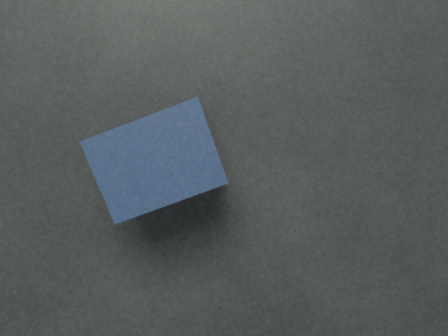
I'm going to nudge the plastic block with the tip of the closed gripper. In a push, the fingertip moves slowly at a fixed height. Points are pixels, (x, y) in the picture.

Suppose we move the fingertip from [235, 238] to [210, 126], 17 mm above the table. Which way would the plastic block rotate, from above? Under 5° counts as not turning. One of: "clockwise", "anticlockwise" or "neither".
anticlockwise
